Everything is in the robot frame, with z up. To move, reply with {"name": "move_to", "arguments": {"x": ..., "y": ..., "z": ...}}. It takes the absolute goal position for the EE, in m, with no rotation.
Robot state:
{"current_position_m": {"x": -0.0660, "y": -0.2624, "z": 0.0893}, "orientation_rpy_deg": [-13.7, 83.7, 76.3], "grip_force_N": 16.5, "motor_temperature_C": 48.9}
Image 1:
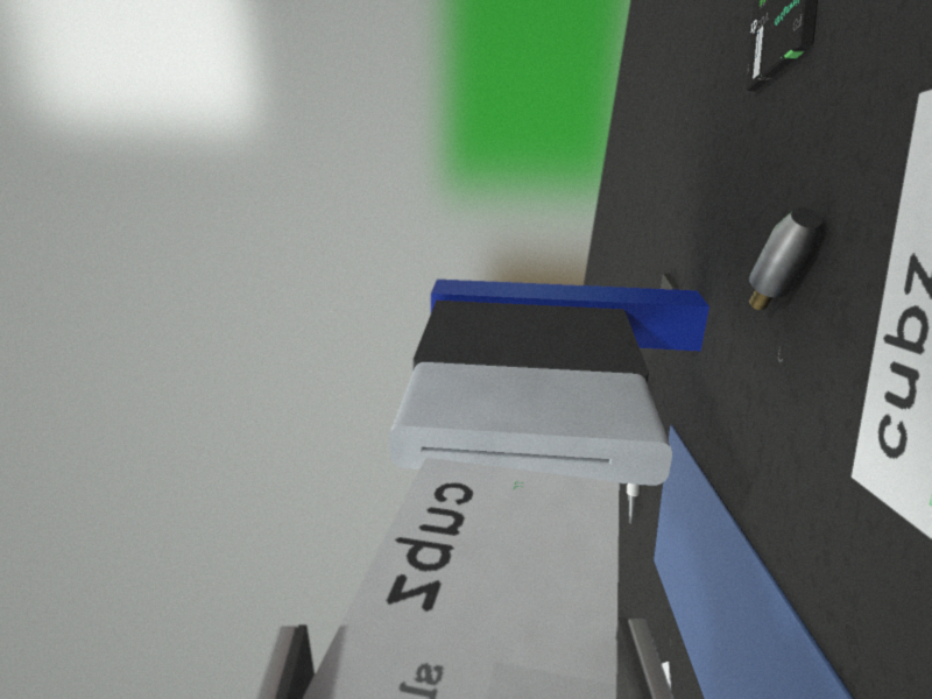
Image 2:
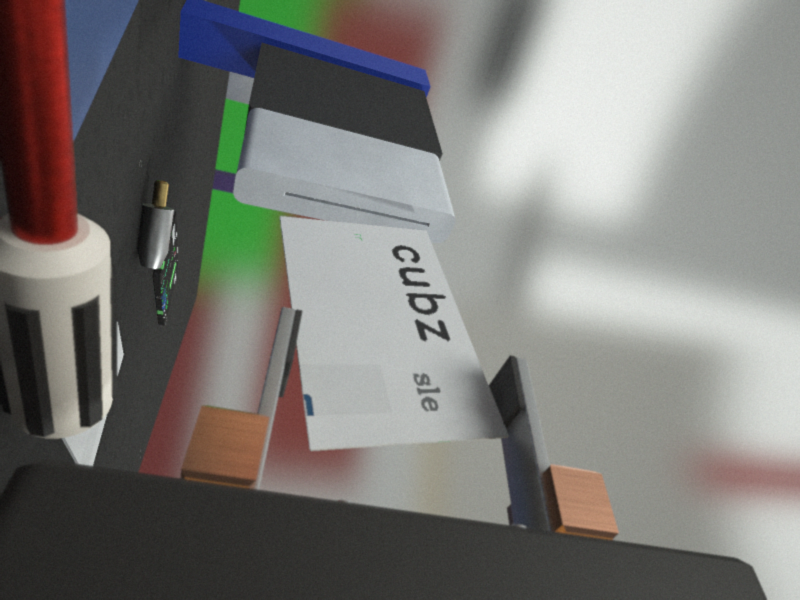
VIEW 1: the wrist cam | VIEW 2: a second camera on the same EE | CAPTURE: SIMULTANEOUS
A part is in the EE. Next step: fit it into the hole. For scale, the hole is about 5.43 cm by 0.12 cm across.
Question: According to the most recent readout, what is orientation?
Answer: [-13.7, 83.7, 76.3]
